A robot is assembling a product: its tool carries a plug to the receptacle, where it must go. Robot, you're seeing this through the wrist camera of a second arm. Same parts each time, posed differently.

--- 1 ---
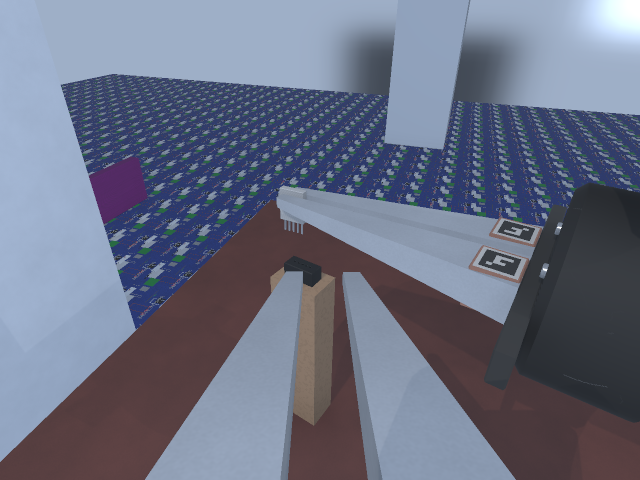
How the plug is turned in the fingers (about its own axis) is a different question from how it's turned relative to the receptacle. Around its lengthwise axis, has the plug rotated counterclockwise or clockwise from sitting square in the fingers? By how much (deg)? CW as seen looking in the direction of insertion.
Counterclockwise, 8 deg
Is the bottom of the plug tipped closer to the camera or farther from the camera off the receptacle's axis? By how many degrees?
0 deg
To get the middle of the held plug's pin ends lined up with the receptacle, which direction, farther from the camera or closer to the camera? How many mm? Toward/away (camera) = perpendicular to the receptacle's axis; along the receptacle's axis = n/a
Closer, 1.7 mm
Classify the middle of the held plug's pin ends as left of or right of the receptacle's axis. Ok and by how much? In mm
Left, 4.4 mm

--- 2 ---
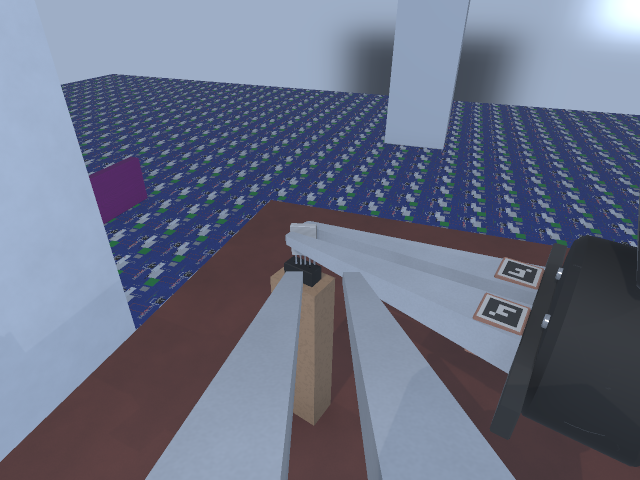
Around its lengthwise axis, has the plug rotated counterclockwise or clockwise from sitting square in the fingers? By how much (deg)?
Counterclockwise, 26 deg
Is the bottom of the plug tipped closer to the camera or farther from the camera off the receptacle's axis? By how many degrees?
Closer, 1 deg
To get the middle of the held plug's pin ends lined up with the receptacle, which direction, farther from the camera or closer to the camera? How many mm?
Farther, 1.3 mm
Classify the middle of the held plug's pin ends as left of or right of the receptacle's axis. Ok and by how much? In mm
Right, 1.7 mm

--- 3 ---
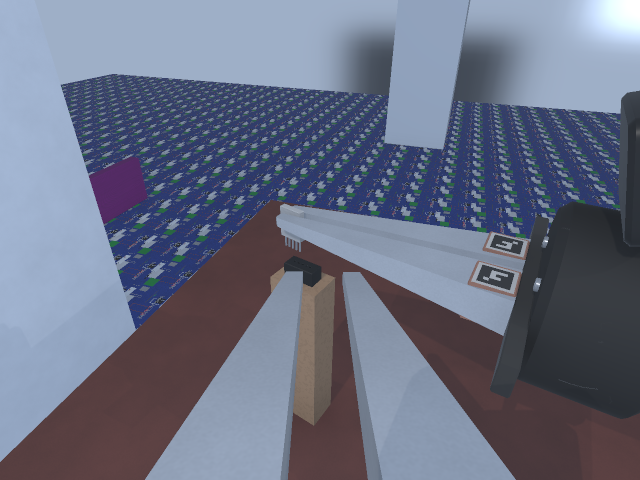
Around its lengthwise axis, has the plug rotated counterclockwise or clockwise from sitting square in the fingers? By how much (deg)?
Clockwise, 9 deg
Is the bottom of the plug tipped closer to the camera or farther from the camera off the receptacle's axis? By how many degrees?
0 deg
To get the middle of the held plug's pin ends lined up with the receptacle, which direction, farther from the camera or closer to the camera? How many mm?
Closer, 3.1 mm
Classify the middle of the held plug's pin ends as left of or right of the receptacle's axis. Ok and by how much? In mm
Left, 5.1 mm

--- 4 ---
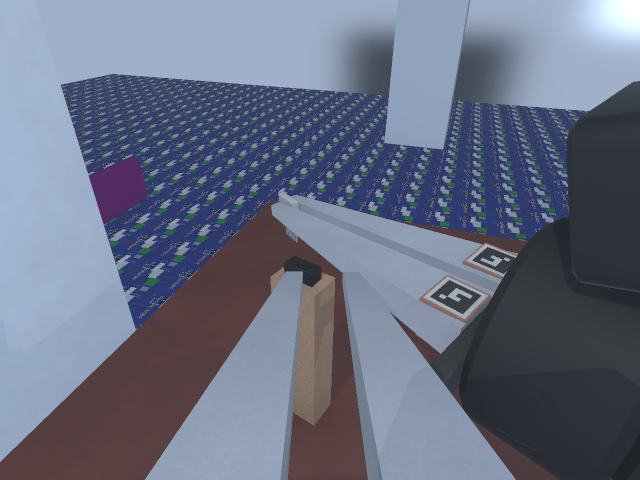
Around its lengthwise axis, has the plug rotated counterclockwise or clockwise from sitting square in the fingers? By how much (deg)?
Clockwise, 10 deg
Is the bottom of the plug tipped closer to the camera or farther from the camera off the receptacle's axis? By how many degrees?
Farther, 2 deg
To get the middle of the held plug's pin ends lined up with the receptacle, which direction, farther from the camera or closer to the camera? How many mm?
Closer, 3.8 mm
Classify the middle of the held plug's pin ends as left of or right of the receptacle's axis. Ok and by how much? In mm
Left, 5.5 mm

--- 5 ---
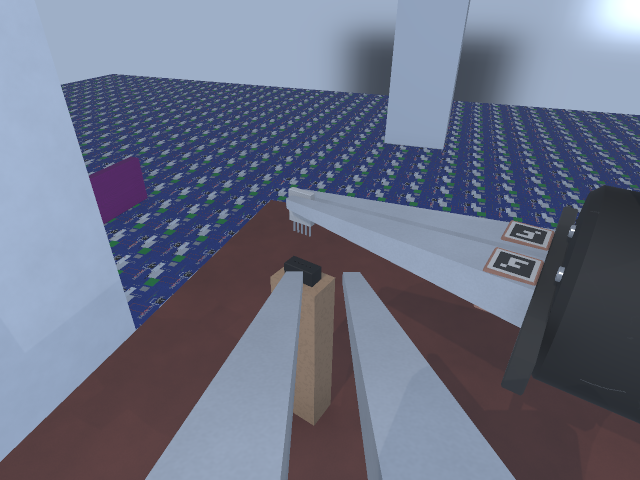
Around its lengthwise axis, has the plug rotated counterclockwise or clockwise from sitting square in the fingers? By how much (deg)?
0 deg
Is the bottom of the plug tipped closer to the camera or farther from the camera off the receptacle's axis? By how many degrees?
0 deg
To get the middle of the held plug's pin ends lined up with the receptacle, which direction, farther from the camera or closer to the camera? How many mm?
0.0 mm
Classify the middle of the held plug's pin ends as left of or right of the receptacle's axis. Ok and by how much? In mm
0.0 mm

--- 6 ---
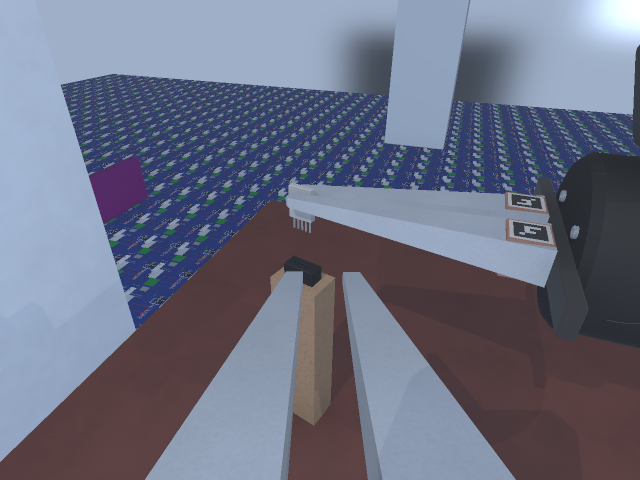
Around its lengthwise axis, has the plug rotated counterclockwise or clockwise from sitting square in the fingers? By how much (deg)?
Clockwise, 13 deg
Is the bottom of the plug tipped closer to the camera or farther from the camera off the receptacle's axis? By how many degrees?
0 deg
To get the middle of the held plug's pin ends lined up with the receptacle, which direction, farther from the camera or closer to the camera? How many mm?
0.0 mm
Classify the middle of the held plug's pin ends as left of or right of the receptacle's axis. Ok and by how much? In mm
Right, 0.1 mm

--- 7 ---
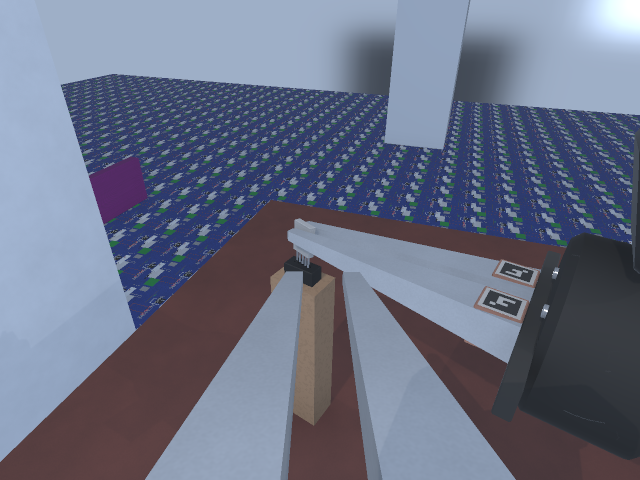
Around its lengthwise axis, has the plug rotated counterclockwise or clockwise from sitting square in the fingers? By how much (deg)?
Clockwise, 17 deg
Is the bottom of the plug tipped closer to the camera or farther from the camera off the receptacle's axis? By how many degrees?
Closer, 5 deg
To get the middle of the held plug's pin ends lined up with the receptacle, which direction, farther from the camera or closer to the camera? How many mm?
0.0 mm
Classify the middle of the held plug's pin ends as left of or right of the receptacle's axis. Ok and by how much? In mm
0.0 mm

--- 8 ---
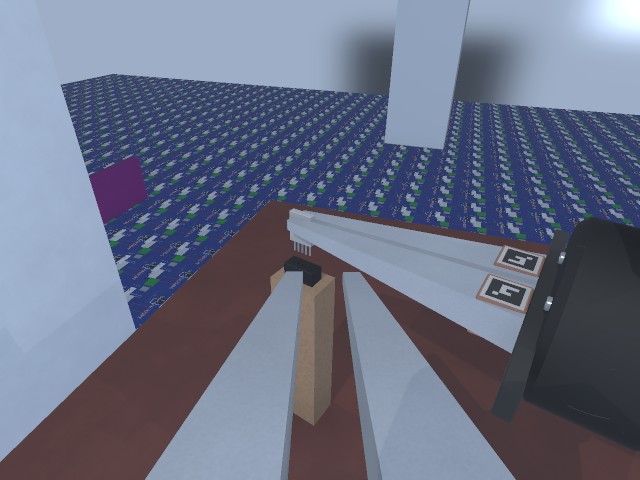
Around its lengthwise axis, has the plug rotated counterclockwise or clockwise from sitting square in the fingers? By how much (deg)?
0 deg
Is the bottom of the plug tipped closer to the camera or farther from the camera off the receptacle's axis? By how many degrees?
0 deg
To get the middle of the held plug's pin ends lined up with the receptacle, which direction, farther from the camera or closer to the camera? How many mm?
0.0 mm
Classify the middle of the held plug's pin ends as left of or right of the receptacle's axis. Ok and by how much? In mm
0.0 mm
